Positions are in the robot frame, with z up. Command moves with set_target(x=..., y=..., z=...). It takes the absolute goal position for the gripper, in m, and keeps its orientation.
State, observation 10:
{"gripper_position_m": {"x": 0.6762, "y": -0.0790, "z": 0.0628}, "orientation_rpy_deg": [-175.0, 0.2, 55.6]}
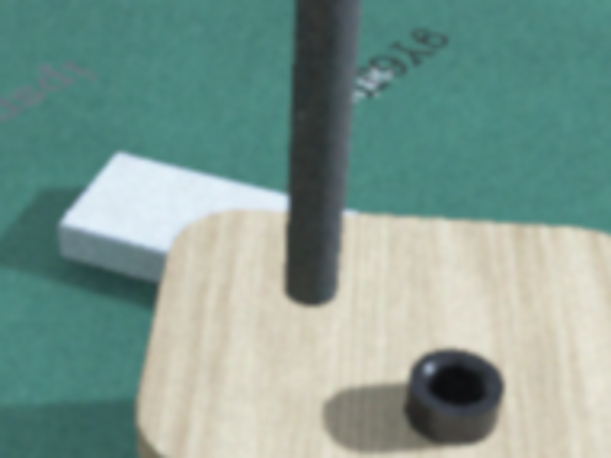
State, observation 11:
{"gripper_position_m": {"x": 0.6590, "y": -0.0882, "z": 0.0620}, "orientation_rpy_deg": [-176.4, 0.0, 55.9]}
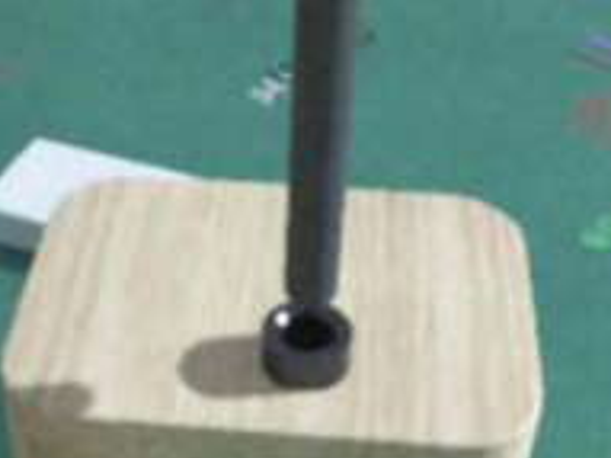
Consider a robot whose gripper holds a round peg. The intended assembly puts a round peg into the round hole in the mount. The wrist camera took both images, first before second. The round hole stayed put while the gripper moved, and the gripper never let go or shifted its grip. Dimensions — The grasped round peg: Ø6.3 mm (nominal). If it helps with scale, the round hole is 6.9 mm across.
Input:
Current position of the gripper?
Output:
{"x": 0.6590, "y": -0.0882, "z": 0.0620}
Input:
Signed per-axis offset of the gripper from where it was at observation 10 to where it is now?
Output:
{"x": -0.0172, "y": -0.0092, "z": -0.0008}
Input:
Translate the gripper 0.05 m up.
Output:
set_target(x=0.6590, y=-0.0882, z=0.1120)
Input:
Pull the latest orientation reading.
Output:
[-176.4, 0.0, 55.9]
